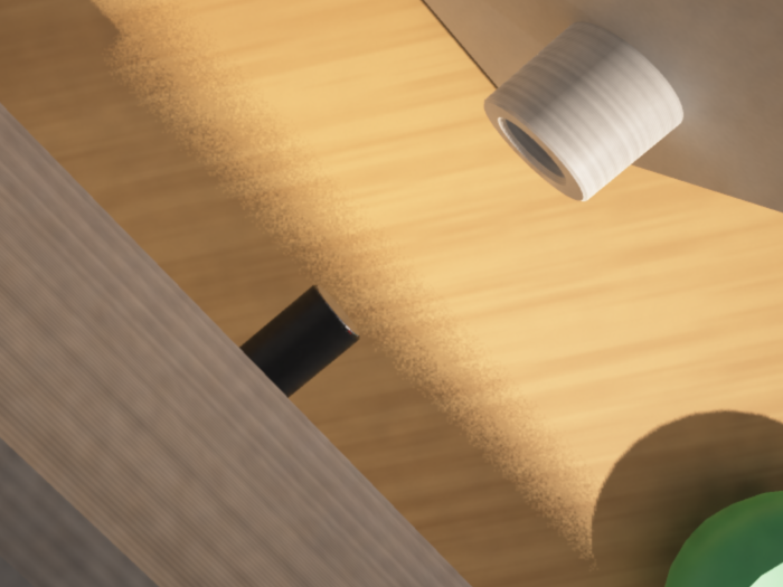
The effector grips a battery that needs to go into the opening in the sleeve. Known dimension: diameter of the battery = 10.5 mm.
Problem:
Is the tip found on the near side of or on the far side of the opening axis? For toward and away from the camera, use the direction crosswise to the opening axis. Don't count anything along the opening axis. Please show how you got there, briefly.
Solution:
Tip at [338, 310], opening at [531, 151]
Gap along the axis ≈ 35.8 mm
Pushed straight in, it lands at [525, 151]
Its miss has a component of 4.7 px to the far side
Scale that way ≈ 1.41 px/mm
Offset = 4.7 / 1.41 = 3.3 mm
So: far side
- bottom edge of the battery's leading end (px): [360, 336]
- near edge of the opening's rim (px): [538, 145]
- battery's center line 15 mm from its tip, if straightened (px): [264, 372]
